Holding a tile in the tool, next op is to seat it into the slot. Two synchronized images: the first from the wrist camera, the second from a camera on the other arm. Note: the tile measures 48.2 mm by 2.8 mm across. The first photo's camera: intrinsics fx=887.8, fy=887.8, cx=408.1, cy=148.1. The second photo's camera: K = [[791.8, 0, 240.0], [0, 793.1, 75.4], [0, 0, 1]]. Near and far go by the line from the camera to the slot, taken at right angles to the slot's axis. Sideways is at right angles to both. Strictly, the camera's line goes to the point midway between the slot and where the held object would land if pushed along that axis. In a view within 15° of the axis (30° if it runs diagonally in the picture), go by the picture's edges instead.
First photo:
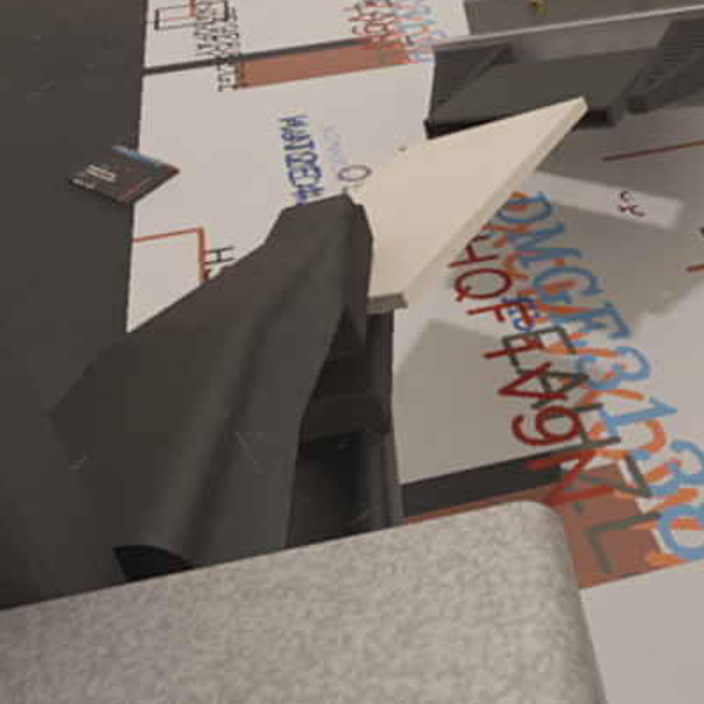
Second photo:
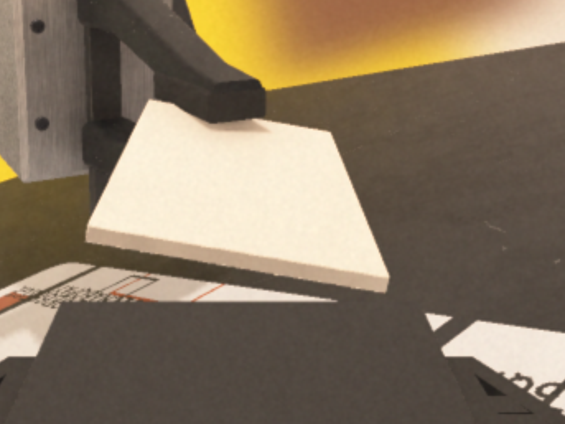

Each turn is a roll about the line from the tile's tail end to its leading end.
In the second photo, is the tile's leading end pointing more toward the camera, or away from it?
toward
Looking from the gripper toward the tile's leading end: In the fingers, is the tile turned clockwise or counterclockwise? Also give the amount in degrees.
10° counterclockwise
